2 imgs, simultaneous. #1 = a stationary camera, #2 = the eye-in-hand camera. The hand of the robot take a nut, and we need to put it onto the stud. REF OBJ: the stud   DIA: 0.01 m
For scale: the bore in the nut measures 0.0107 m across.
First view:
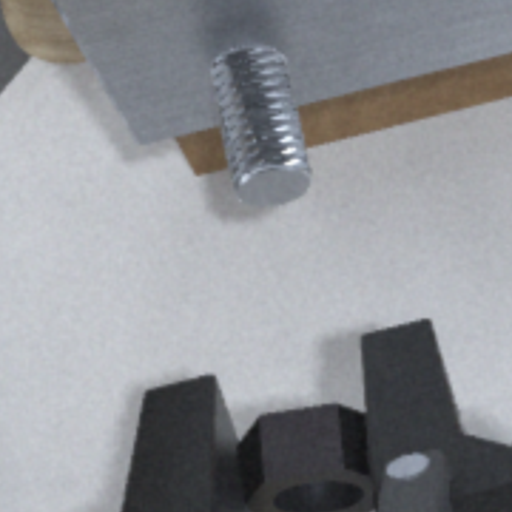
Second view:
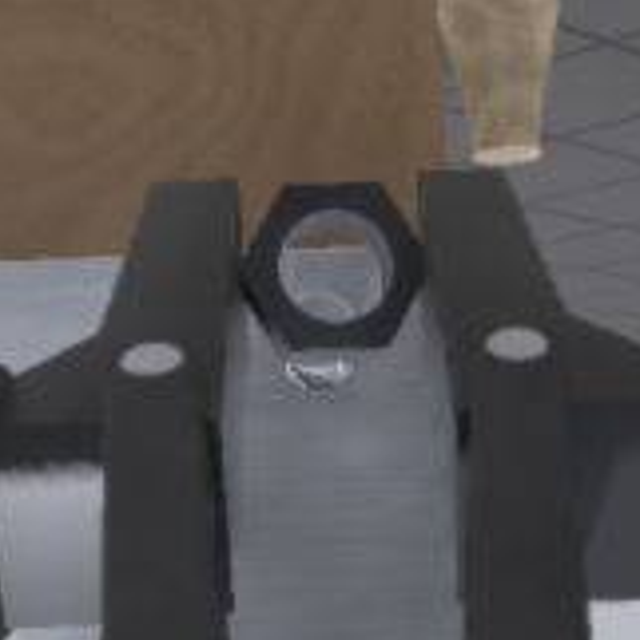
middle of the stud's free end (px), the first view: (274, 188)
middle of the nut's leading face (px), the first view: (312, 431)
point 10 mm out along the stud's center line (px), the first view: (289, 259)
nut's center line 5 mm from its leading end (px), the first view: (316, 470)
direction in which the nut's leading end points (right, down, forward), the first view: [-0.15, -0.92, 0.37]
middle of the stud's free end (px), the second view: (317, 332)
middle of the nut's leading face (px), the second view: (327, 282)
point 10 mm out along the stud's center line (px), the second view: (315, 319)
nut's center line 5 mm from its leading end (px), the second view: (332, 272)
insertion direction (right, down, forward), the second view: [-0.01, 0.21, 0.98]
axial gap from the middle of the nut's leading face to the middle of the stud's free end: 33 mm
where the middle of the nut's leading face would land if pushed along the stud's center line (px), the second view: (330, 331)
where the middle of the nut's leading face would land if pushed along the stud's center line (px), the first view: (261, 191)

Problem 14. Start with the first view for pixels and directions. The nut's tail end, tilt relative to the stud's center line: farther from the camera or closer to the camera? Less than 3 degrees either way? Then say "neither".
neither

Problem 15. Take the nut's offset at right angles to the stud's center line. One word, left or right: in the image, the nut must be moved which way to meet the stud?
right

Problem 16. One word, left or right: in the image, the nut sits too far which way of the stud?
left

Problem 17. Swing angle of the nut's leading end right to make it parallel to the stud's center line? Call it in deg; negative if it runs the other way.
-6

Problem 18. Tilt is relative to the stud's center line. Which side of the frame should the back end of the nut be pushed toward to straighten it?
Right

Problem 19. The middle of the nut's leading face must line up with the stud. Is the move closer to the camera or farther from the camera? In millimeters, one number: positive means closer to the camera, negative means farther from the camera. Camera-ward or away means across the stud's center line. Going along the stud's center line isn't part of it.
0

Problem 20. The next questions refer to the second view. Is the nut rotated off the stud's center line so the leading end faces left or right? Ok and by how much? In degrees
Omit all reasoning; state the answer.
6 degrees left

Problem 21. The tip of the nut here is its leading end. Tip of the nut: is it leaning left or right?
Left.
